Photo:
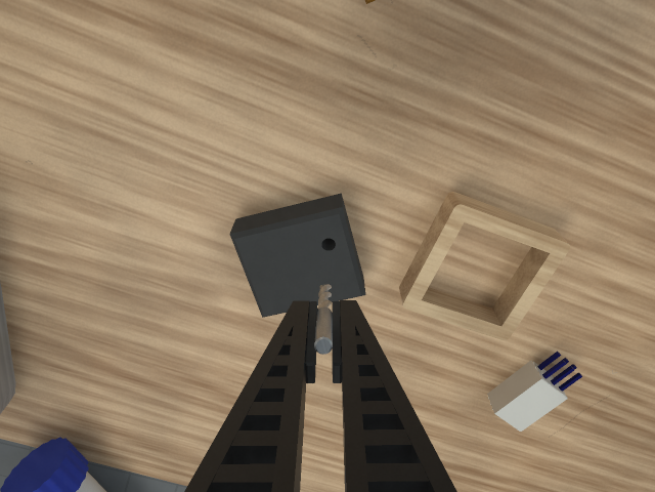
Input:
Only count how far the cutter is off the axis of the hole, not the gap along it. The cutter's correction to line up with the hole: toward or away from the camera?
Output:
Toward
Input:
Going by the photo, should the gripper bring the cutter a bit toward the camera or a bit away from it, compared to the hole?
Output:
A bit toward the camera, 2 mm.
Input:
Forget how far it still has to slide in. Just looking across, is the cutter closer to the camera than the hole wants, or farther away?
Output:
farther away
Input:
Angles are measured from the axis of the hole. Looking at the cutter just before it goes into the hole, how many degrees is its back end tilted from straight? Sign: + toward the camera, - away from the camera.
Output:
+19°
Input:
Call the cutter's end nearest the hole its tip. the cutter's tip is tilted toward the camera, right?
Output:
no
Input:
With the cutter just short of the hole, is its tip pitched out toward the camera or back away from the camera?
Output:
Back away from the camera
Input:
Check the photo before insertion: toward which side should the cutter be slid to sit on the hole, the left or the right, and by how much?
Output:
The right, 1 mm
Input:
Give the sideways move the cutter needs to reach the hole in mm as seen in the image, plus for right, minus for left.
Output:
+1 mm
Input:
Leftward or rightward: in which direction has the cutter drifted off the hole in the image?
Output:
Leftward
